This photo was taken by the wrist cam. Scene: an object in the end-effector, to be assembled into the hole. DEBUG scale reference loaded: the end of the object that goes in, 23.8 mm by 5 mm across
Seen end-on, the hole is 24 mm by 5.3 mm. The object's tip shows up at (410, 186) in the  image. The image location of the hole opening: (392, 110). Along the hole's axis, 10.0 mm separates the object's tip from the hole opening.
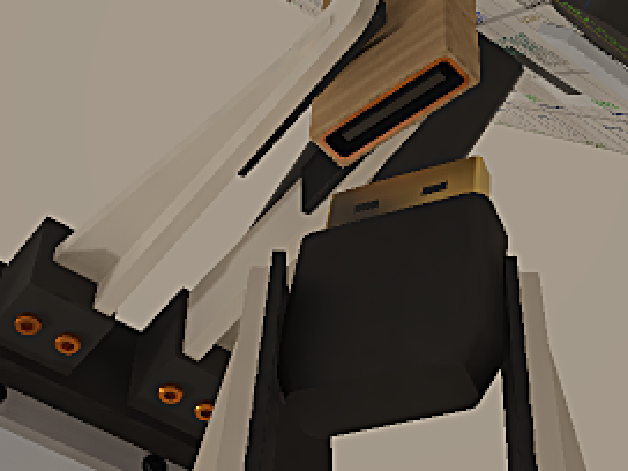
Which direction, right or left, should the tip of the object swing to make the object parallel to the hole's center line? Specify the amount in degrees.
left, 5 deg
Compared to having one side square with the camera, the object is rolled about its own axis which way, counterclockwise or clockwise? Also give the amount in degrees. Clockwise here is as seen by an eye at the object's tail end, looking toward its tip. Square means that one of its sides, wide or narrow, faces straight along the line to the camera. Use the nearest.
counterclockwise, 28 deg
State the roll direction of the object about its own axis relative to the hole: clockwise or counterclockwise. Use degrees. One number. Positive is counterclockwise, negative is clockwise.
-17
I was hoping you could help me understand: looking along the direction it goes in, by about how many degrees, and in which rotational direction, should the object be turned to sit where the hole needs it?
17° counterclockwise
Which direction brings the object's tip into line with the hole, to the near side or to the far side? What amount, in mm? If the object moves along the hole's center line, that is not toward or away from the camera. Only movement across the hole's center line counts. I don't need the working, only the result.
near side, 6.2 mm
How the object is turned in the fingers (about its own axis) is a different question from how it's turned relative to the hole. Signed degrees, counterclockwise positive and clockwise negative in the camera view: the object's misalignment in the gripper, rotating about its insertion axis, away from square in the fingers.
23°
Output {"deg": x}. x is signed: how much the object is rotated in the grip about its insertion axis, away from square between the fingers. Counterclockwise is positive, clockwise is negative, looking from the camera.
{"deg": 23}
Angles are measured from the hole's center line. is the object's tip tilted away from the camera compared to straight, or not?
yes
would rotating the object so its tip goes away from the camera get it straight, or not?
no
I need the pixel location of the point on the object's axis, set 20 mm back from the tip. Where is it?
(397, 280)
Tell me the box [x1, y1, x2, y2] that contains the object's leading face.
[329, 152, 492, 218]
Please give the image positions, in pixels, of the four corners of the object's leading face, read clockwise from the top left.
(329, 193), (480, 152), (492, 179), (343, 218)
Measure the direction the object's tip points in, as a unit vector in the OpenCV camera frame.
[0.12, -0.58, 0.81]
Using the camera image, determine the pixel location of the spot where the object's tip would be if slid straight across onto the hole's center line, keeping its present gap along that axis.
(391, 153)
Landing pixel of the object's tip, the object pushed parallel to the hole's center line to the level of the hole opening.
(410, 142)
